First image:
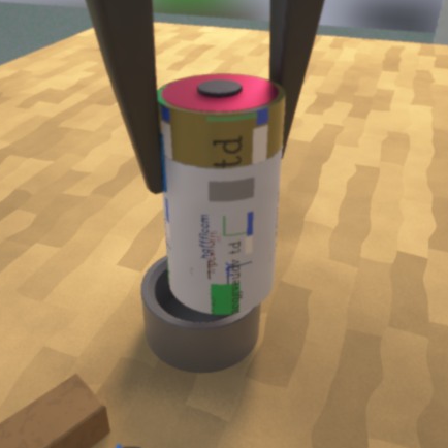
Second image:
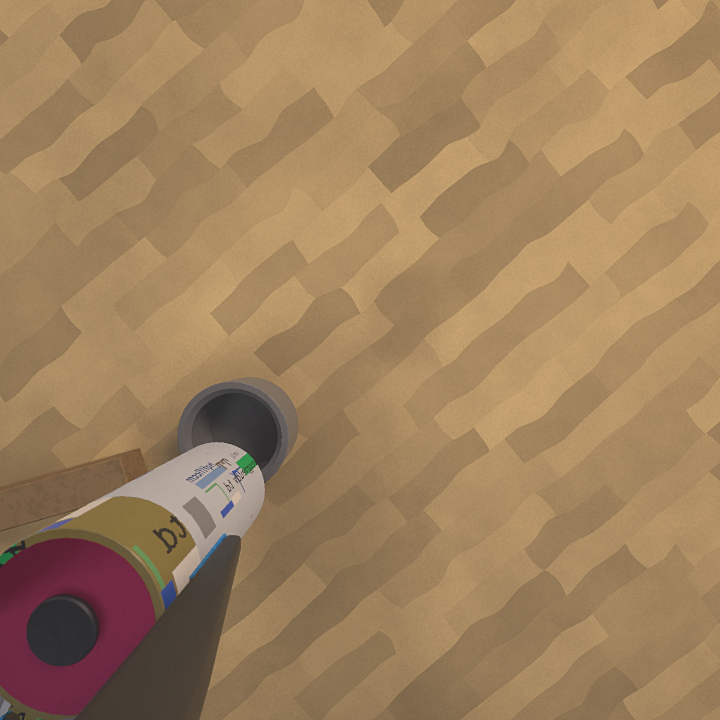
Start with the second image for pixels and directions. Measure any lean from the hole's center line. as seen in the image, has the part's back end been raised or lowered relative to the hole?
it's been raised.

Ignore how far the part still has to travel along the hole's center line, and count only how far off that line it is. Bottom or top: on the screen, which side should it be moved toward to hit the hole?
top

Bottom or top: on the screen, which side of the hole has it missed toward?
bottom

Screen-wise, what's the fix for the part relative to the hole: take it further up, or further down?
Take it further up on the screen.
